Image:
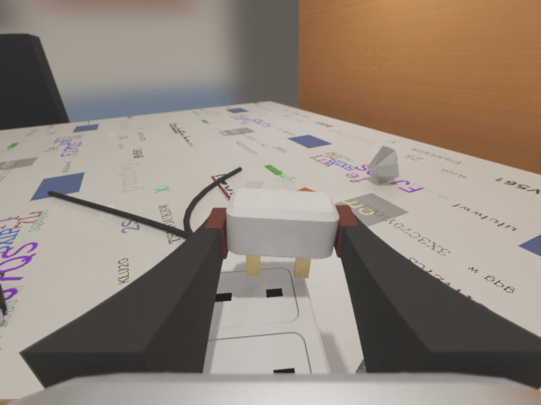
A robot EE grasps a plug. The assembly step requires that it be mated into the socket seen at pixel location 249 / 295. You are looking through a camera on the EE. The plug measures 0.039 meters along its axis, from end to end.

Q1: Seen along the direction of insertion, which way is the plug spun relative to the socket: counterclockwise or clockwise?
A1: It's spun clockwise.

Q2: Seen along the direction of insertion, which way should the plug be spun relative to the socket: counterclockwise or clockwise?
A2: It should be spun counterclockwise.

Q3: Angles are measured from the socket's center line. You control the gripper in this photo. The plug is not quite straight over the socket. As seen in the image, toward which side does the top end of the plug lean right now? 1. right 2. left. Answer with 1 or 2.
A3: 1

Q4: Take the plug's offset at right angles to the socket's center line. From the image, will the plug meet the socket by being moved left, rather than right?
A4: Yes

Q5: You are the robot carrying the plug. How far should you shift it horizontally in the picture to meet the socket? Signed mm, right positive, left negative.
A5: -12.9 mm

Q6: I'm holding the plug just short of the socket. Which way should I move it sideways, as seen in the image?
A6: Left.

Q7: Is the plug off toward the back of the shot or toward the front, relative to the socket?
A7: Toward the back

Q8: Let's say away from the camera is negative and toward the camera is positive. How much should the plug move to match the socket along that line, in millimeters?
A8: +8.4 mm
